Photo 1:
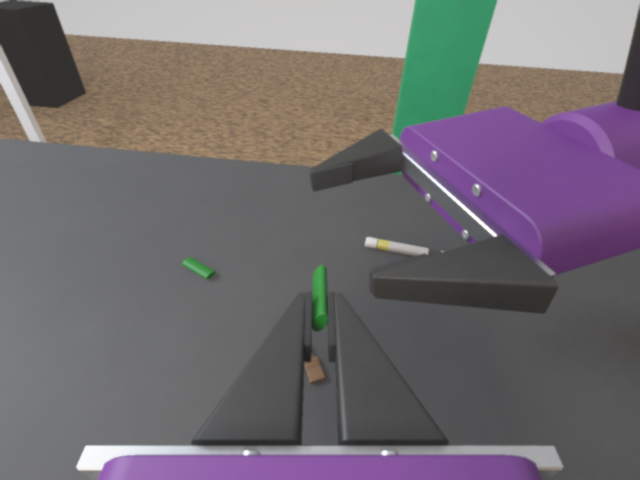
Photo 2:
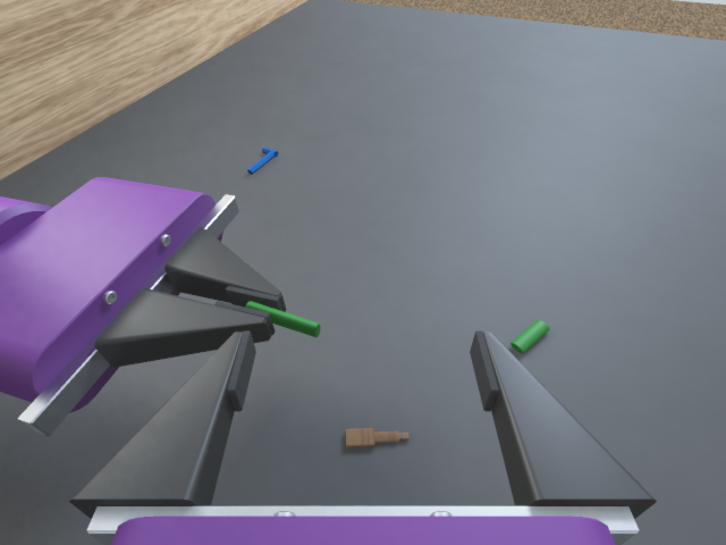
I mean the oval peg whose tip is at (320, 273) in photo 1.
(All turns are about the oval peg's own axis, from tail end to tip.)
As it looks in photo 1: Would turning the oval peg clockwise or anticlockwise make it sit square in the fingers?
anticlockwise
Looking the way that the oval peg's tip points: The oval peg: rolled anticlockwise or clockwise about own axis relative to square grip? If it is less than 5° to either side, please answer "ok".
clockwise
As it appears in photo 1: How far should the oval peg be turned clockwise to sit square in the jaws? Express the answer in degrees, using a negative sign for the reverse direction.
-19.1
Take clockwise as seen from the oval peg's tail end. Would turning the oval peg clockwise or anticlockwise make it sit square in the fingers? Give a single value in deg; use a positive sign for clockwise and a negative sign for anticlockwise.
-19.1
